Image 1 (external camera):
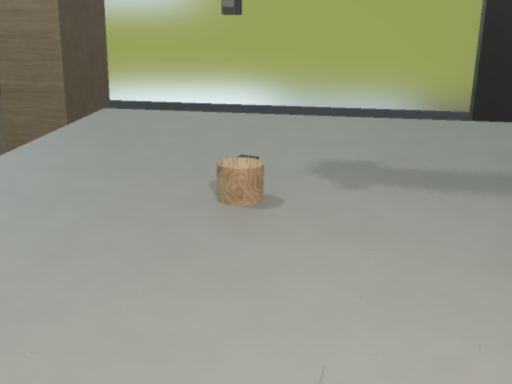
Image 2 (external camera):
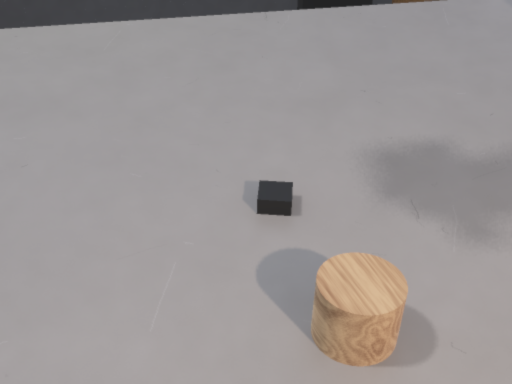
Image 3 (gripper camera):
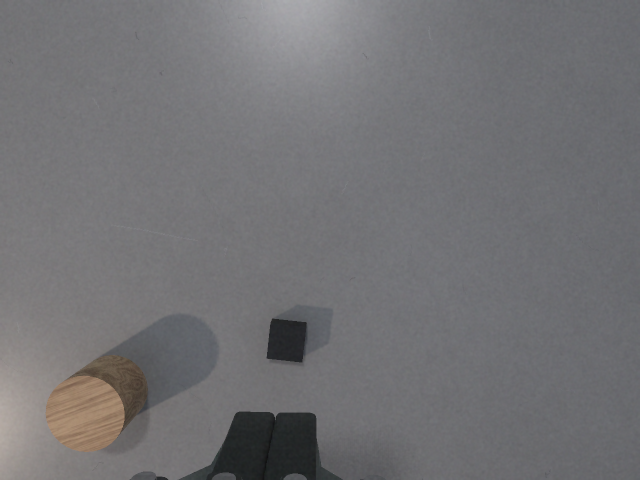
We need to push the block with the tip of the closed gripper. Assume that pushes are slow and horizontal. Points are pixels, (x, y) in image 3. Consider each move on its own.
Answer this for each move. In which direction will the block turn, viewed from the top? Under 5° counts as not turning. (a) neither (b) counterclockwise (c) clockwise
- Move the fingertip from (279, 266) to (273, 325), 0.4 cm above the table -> b
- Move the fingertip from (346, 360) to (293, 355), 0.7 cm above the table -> c
